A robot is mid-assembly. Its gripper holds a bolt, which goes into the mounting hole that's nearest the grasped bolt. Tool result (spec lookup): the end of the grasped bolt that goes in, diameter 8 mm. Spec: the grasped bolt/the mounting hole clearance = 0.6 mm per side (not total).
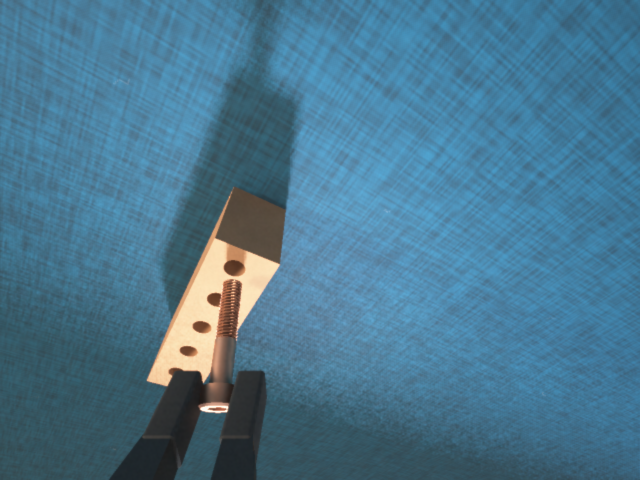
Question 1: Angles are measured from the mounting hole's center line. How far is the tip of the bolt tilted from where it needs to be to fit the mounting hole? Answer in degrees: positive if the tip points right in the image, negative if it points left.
-7°

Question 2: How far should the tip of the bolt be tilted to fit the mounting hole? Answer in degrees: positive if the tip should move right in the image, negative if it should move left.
+7°

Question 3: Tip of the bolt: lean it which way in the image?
Right

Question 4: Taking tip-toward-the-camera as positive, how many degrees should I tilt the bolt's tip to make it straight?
-16 degrees

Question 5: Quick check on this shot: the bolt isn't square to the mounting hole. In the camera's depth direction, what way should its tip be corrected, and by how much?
Away from the camera, 16°

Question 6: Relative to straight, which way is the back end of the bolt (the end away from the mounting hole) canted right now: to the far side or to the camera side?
Far side

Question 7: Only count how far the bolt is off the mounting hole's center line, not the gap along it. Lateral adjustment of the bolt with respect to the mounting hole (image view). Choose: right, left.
Left

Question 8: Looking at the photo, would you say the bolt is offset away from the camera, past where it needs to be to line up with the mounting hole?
Yes
